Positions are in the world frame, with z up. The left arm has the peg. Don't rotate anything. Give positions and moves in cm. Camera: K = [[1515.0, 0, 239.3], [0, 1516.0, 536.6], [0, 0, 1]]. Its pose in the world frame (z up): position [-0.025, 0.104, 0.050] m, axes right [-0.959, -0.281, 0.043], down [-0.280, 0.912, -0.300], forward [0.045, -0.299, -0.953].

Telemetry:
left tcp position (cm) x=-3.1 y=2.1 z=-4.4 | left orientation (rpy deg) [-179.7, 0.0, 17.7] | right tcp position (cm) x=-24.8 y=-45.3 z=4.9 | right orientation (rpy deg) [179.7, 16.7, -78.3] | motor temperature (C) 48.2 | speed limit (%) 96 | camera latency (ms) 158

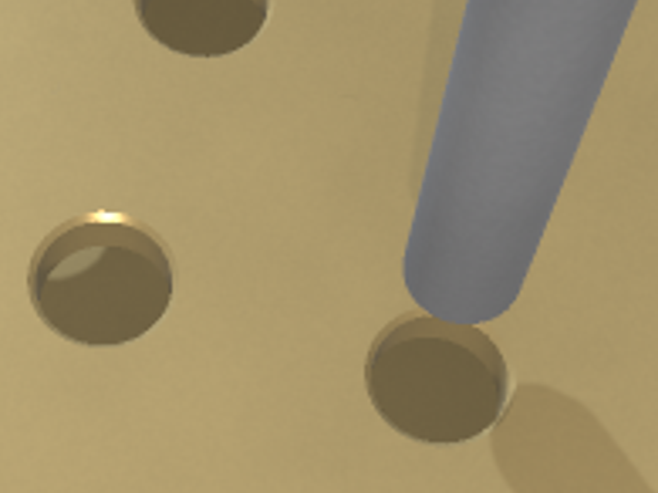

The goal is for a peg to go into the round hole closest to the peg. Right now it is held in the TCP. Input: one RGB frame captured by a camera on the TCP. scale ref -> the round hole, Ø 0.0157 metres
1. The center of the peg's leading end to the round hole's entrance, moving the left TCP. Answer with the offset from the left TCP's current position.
x=-0.1 y=0.8 z=-0.8
